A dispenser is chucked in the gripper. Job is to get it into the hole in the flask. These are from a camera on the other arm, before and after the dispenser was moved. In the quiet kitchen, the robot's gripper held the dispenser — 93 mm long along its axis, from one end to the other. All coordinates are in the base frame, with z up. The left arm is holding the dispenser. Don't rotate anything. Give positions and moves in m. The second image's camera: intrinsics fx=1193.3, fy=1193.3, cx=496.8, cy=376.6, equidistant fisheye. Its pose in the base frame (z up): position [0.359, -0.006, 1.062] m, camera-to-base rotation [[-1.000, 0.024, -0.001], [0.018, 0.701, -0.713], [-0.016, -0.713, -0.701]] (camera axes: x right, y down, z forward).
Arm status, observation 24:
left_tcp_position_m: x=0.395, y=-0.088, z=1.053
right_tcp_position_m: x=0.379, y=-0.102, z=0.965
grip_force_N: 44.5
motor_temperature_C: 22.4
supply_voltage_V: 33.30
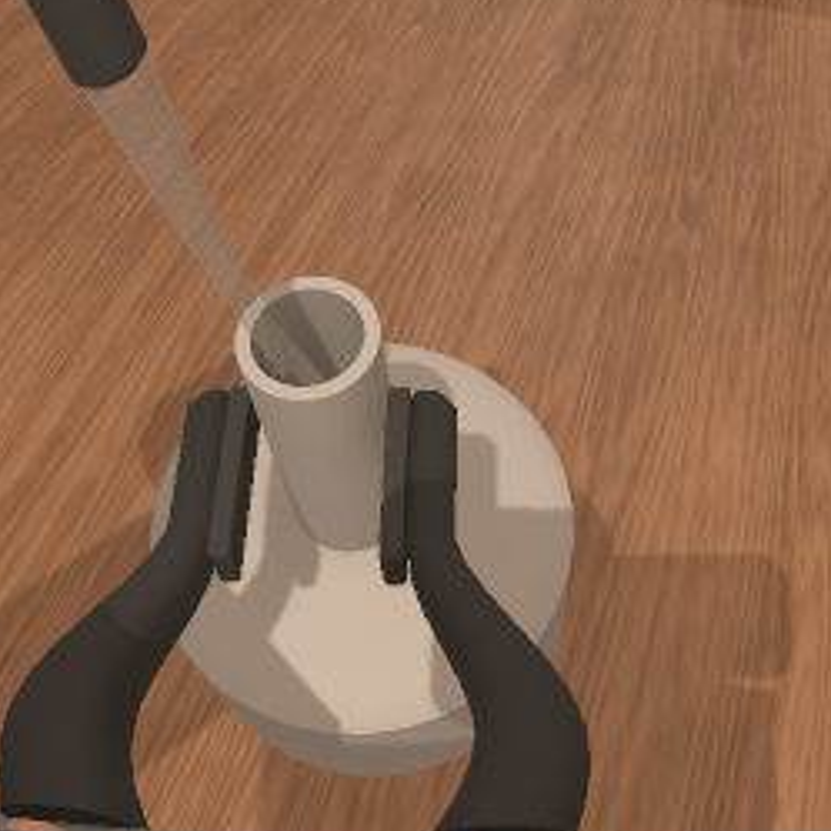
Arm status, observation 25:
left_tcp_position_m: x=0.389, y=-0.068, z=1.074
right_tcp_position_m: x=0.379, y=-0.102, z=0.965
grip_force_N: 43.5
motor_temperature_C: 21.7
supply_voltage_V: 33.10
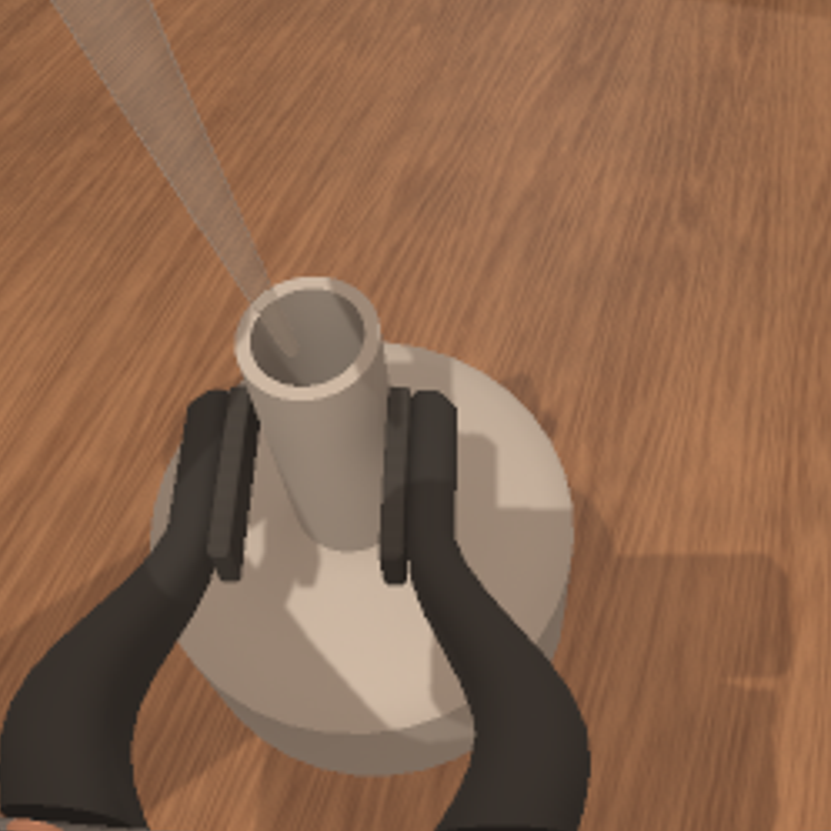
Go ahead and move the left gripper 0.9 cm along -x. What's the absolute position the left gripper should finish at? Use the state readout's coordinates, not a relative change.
x=0.380, y=-0.068, z=1.074

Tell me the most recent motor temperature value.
21.7 C
